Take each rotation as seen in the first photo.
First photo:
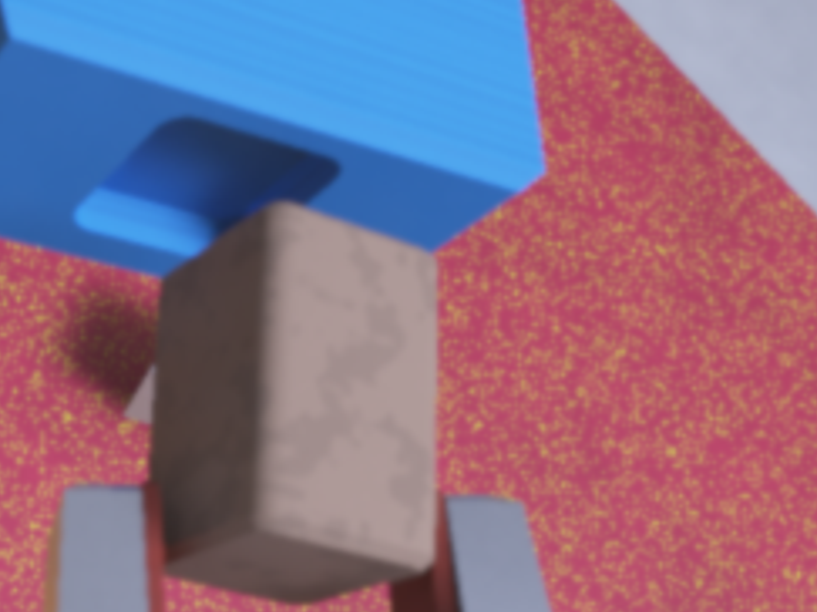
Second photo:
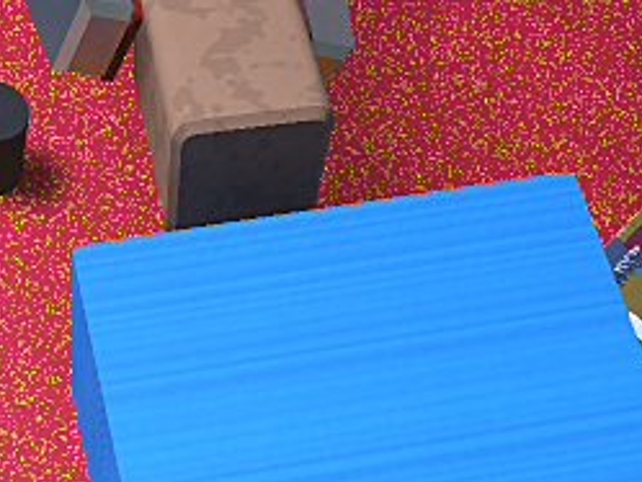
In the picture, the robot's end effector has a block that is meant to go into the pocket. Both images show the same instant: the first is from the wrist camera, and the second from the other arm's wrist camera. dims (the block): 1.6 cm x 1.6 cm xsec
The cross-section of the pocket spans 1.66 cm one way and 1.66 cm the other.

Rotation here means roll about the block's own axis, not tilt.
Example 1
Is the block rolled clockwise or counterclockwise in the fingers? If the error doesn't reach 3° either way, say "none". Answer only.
clockwise
